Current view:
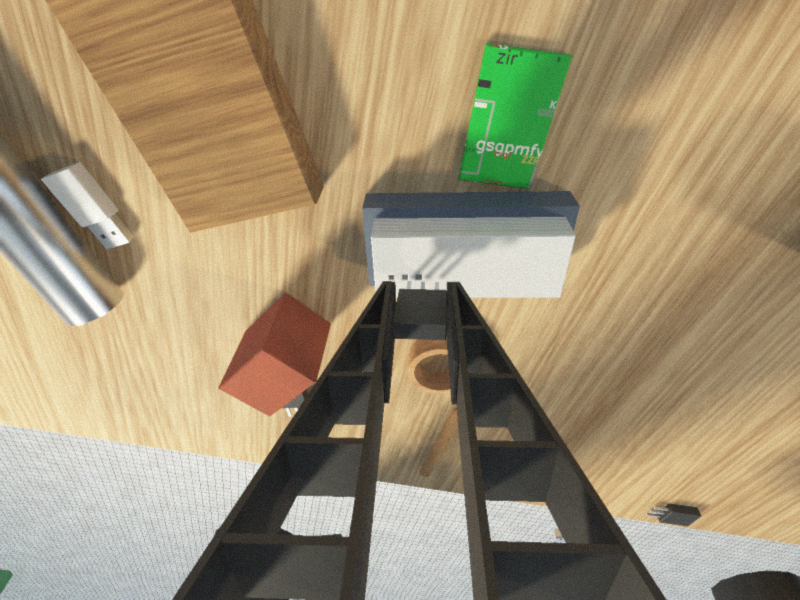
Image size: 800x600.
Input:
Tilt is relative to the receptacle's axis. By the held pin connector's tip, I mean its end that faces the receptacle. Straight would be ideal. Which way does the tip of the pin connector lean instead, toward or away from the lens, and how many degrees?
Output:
Away from the lens, 9°
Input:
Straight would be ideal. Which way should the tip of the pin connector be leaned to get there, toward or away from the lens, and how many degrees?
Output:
Toward the lens, 9°
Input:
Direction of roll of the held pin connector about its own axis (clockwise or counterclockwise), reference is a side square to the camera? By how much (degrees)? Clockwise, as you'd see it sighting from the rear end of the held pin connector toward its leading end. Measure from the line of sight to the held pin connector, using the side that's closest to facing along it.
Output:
3 deg counterclockwise
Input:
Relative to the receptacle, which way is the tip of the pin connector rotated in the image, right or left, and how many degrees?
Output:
Right, 2 degrees
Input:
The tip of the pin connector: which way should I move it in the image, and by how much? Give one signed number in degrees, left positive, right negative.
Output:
2°
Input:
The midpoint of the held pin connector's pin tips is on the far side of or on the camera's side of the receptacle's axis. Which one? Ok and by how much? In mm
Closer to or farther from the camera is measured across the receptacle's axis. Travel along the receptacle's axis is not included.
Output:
1 mm to the far side
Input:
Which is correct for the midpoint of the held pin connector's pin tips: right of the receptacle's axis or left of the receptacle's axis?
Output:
Right
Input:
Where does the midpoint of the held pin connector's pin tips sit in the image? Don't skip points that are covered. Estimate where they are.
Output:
(423, 283)
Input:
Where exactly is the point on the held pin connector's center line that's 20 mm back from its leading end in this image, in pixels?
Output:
(421, 310)
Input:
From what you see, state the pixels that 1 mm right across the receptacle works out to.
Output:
2.7
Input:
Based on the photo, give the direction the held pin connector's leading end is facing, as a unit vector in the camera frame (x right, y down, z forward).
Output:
[0.07, -0.49, 0.87]
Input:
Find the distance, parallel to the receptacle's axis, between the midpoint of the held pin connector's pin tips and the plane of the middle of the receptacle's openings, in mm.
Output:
2 mm
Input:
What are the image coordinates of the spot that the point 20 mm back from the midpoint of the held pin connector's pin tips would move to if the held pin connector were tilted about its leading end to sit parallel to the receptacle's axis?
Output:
(423, 318)
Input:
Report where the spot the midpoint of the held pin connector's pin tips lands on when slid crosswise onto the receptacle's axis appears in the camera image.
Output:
(405, 279)
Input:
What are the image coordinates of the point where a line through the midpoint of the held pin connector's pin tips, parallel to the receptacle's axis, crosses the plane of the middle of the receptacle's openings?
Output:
(423, 280)
